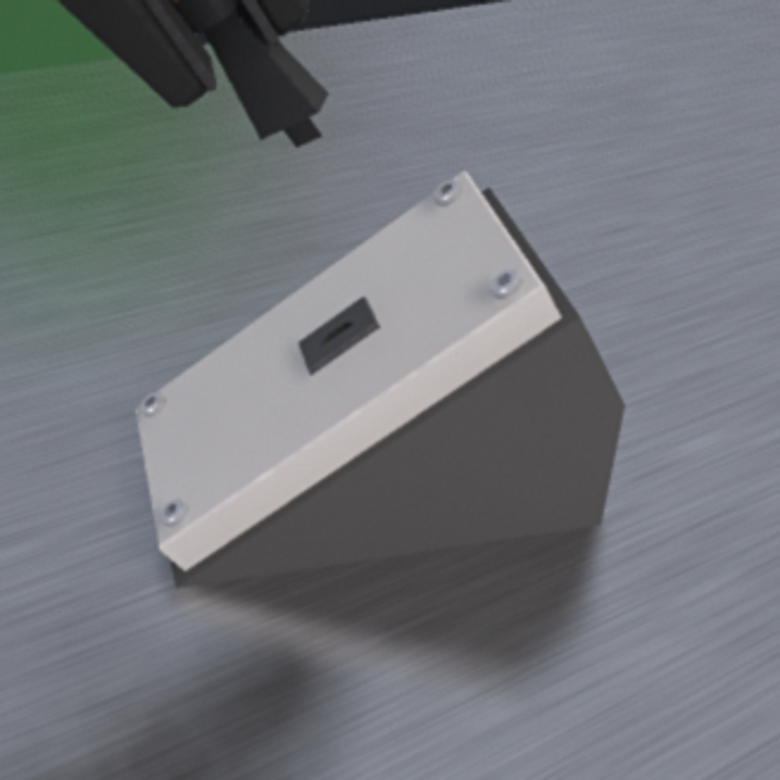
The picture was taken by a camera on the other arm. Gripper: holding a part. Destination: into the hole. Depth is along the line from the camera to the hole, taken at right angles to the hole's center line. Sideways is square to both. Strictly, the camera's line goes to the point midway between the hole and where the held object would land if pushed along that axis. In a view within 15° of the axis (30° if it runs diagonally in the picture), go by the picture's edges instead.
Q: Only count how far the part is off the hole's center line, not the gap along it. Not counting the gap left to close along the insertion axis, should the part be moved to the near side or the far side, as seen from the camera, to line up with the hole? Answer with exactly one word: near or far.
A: near
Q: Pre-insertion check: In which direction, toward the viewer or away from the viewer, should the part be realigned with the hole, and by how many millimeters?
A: Toward the viewer, 20.7 mm
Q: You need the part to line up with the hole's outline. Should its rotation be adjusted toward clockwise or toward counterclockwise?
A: It should be adjusted toward counterclockwise.
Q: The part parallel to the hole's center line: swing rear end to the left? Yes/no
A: No
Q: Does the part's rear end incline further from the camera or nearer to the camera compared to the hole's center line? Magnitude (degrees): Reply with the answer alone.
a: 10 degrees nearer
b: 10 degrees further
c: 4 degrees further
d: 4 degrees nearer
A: c
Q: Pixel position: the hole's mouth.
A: [335, 332]
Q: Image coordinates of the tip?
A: [310, 139]
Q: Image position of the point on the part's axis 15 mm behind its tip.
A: [258, 67]
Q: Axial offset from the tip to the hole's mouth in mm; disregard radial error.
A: 22.4 mm
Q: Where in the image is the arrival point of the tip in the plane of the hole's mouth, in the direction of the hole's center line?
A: [372, 234]
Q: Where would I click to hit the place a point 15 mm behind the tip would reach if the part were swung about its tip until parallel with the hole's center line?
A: [262, 66]
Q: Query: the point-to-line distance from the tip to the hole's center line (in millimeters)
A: 27.0
